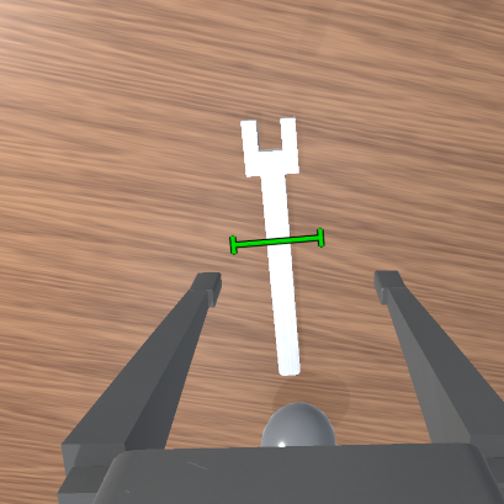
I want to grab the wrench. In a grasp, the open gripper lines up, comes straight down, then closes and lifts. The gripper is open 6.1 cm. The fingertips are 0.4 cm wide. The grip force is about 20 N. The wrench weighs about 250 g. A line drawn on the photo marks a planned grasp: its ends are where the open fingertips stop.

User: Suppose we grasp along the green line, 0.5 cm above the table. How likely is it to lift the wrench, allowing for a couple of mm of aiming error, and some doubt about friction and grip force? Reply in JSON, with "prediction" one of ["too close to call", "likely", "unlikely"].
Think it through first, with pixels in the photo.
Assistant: Open fingertips: (233, 245) and (320, 237)
Way in: clear.
The fingers overlap it by 0.5 cm from their tips.
Width at the pads: 1.5 cm
Once gripped, the pads press on it head-on.
Weight: about 250 g
Center of mass: (279, 242), 0.1 cm horizontally from the middle of where it's gripped
The pads can hold that.
Answer: {"prediction": "likely"}
